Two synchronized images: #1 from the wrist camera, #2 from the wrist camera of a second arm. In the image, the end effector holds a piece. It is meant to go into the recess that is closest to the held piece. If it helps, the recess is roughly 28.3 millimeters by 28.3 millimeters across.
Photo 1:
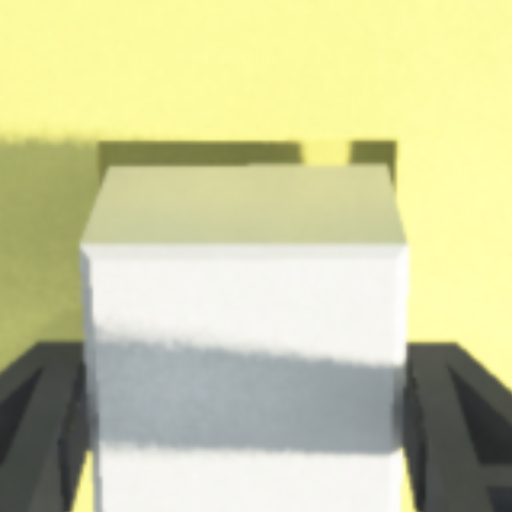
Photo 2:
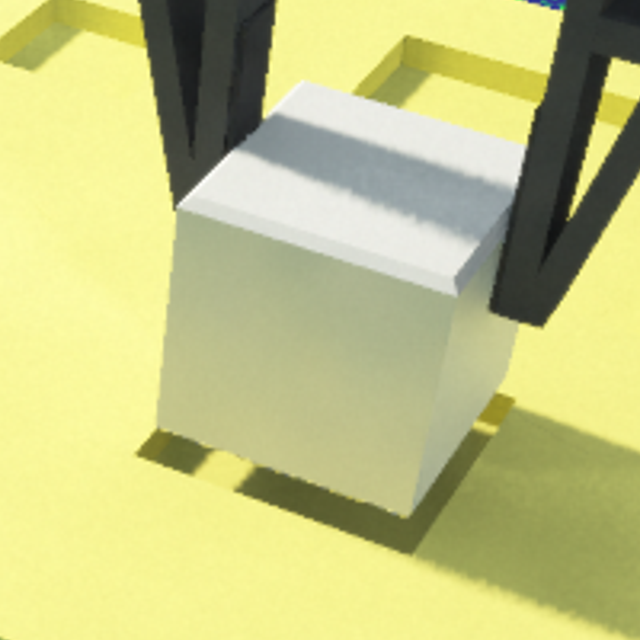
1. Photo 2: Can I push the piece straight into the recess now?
Yes. It's lined up and straight, so slide it straight in.
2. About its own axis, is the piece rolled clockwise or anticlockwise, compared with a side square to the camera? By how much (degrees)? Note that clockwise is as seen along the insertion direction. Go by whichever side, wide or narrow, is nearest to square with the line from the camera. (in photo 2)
clockwise, 17°
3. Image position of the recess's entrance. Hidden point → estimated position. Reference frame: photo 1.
(248, 281)
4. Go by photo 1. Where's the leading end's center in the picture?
(249, 292)
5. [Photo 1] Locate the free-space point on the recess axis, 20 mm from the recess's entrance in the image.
(245, 362)
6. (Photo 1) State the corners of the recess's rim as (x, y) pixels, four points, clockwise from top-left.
(96, 140), (398, 139), (389, 413), (109, 413)
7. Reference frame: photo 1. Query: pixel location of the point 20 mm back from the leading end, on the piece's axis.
(246, 375)
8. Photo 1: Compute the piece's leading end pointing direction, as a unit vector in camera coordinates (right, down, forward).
[0.01, -0.37, 0.93]
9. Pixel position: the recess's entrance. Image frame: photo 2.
(329, 426)
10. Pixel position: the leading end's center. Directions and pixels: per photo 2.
(333, 408)
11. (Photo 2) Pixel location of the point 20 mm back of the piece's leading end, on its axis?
(365, 222)
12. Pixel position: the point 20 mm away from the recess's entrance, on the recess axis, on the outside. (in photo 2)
(362, 243)
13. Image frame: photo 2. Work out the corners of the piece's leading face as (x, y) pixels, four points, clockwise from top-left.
(271, 311), (492, 385), (401, 516), (167, 432)
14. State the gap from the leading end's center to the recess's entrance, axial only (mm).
1.8 mm
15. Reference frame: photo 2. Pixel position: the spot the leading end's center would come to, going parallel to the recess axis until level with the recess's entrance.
(330, 424)
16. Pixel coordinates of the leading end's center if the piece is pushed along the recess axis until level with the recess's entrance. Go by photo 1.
(249, 285)
